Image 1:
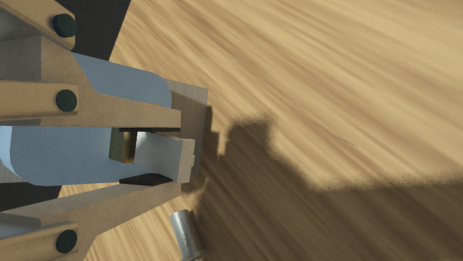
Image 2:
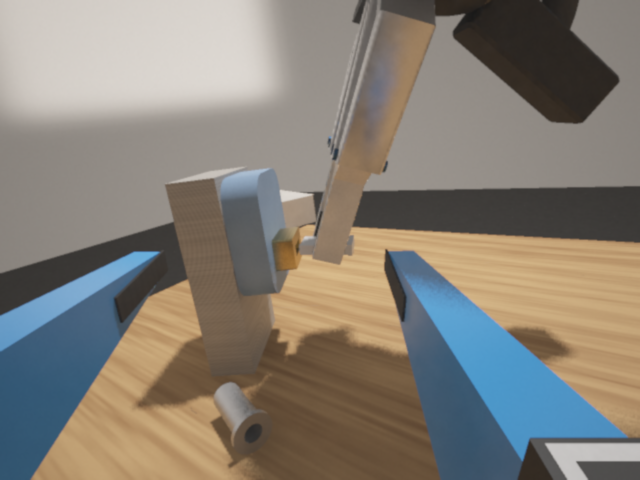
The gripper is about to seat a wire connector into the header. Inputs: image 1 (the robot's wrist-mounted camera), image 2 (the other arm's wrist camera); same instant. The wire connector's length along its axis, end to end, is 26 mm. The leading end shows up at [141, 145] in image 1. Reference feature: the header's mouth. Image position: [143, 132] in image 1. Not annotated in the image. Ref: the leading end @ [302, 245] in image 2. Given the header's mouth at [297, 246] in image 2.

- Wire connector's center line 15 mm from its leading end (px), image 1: [165, 154]
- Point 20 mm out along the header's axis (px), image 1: [173, 137]
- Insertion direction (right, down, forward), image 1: [-0.73, -0.08, 0.68]
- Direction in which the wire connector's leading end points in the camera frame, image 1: [-0.76, -0.17, 0.62]
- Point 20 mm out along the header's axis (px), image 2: [336, 243]
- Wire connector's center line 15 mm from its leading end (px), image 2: [331, 245]
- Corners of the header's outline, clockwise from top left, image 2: [298, 238], [300, 247], [296, 256], [295, 246]
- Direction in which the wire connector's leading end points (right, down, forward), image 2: [-0.98, 0.02, 0.17]
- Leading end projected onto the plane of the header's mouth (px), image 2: [295, 246]
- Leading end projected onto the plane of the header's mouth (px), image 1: [136, 144]

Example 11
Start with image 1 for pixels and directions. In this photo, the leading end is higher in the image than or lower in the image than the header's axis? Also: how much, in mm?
5 mm lower

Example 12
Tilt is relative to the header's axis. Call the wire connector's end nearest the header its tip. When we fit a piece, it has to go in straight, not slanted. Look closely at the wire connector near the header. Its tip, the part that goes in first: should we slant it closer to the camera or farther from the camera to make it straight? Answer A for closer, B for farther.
B

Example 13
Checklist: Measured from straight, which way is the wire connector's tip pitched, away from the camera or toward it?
The tip is pitched 5° toward the camera.

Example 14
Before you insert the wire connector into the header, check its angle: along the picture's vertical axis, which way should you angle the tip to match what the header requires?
Down

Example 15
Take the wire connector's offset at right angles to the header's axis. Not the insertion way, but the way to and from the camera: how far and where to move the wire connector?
2 mm farther from the camera

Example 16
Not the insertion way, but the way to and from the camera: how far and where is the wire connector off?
2 mm too close to the camera

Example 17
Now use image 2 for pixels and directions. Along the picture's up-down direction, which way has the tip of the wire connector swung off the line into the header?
Upward

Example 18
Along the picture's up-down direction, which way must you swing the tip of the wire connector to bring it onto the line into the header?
Downward
